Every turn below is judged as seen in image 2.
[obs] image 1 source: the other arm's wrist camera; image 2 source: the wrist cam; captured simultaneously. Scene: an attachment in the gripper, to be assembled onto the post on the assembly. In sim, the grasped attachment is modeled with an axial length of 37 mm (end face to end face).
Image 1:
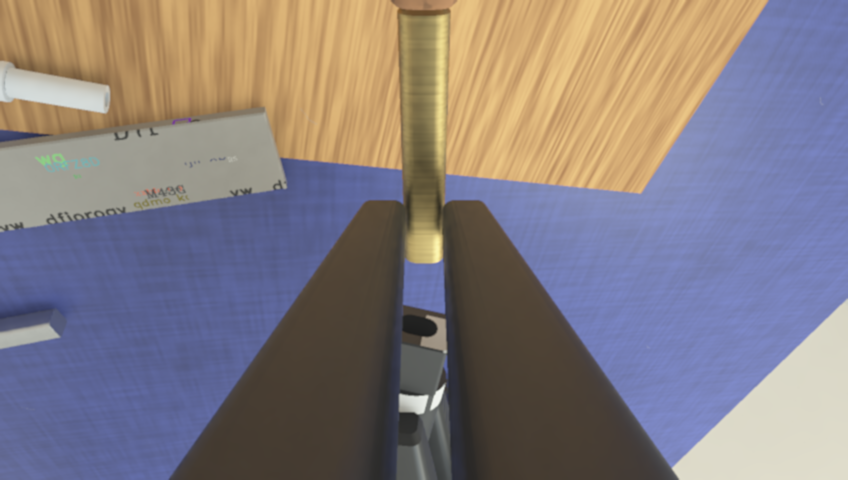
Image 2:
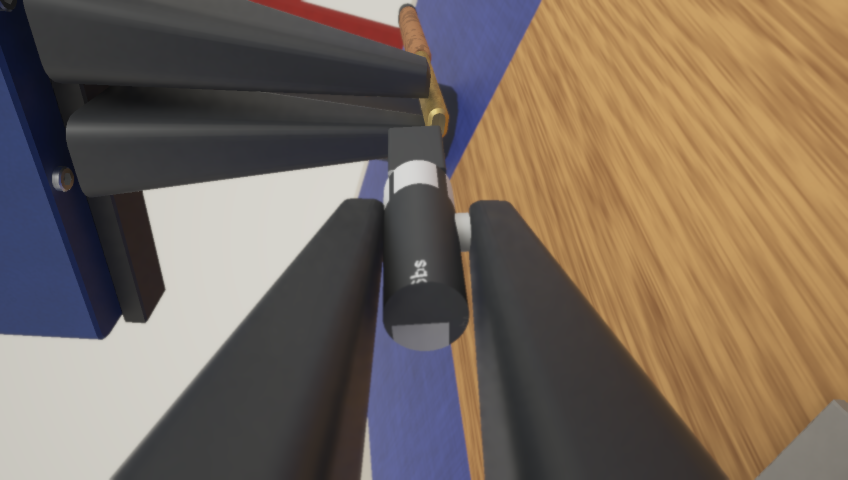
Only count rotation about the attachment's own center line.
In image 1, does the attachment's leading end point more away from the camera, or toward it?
Toward

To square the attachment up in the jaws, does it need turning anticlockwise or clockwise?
Clockwise

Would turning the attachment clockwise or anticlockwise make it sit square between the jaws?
Clockwise
